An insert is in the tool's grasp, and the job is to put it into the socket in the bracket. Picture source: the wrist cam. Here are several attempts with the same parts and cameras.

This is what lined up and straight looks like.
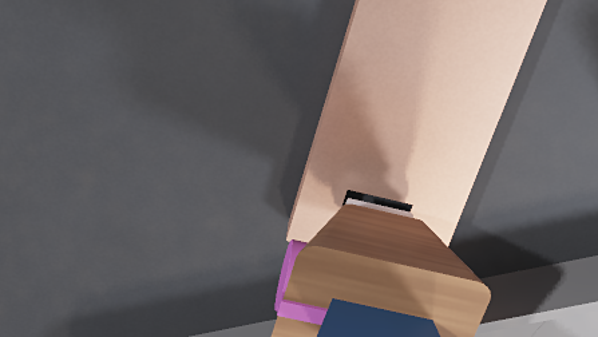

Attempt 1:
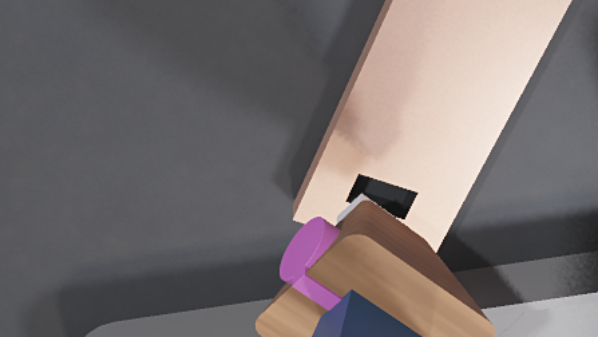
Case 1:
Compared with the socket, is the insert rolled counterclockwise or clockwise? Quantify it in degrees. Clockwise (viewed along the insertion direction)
clockwise, 19 degrees
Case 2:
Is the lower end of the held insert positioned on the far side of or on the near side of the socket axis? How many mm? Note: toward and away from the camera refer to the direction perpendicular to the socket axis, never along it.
near side, 2 mm
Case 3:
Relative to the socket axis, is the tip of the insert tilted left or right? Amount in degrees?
right, 3 degrees
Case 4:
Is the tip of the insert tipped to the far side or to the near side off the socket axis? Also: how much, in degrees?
near side, 1 degree
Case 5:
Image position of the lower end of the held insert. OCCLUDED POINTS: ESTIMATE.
(374, 221)
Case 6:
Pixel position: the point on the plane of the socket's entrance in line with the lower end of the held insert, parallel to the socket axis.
(371, 190)

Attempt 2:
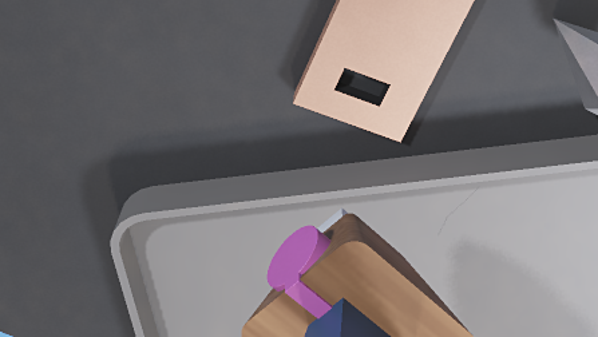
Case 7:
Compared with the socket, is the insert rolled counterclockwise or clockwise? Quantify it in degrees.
clockwise, 24 degrees
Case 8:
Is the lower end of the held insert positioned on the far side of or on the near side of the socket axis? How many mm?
near side, 2 mm
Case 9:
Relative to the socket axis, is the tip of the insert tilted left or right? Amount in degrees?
left, 3 degrees
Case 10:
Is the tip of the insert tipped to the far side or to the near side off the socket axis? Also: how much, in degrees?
far side, 2 degrees
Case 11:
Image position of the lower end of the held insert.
(351, 236)
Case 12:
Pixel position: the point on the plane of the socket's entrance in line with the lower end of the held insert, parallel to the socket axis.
(349, 80)
